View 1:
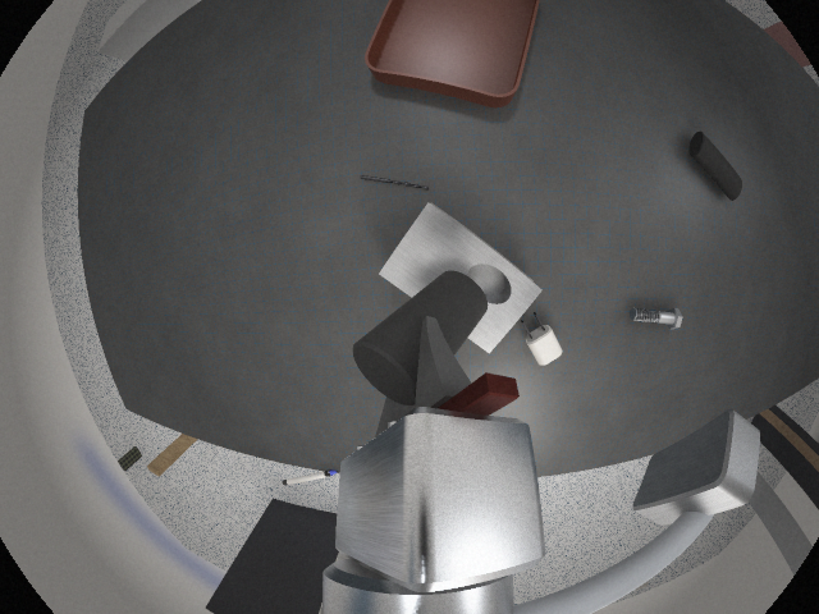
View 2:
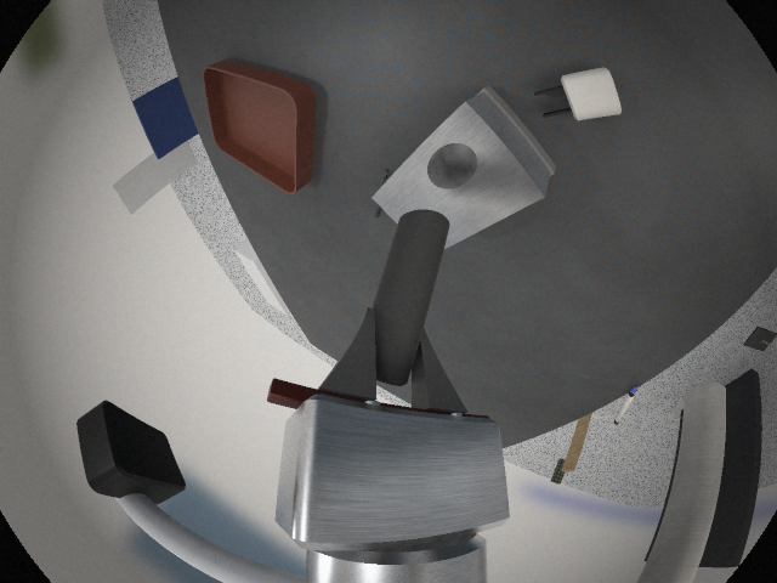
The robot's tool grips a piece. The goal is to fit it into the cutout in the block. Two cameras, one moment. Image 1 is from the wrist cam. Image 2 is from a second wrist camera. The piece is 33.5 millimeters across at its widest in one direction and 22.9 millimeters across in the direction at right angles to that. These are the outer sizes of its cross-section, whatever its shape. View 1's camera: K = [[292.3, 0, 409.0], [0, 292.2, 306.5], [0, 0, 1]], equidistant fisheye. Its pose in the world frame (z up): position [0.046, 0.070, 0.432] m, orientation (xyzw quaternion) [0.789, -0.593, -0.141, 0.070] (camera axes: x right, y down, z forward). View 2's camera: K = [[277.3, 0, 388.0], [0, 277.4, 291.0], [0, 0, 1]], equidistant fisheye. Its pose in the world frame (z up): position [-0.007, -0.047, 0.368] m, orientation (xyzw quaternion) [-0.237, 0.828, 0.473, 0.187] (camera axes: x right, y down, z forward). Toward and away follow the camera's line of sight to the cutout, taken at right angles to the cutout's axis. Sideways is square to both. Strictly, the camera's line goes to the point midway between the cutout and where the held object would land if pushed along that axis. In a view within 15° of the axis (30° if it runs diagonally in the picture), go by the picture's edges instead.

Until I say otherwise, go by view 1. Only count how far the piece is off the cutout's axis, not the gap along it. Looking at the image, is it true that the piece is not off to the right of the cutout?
Yes

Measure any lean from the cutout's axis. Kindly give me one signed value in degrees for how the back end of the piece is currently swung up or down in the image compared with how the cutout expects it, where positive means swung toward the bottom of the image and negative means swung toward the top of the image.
+13°

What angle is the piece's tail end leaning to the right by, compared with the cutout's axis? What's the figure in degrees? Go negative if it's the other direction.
-24

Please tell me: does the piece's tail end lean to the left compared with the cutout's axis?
yes

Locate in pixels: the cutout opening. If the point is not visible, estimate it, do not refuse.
[489, 284]

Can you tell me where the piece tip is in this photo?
[463, 293]

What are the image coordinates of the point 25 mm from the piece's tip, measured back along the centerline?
[444, 313]

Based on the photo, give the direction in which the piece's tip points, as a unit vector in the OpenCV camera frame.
[0.53, -0.44, 0.72]

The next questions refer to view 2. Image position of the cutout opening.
[451, 167]

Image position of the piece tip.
[423, 221]

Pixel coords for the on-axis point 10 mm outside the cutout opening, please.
[443, 174]

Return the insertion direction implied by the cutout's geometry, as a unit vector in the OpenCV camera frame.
[0.53, -0.69, 0.48]

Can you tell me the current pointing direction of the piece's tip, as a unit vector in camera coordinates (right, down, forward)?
[0.28, -0.95, 0.16]

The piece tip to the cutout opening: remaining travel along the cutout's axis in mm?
29 mm

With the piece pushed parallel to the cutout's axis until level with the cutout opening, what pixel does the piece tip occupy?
[446, 195]

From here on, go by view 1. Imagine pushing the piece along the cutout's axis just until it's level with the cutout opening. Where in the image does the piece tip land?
[462, 283]

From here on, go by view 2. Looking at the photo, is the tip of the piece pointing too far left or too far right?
It's pointing too far left.

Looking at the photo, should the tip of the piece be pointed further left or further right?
It should be pointed further right.
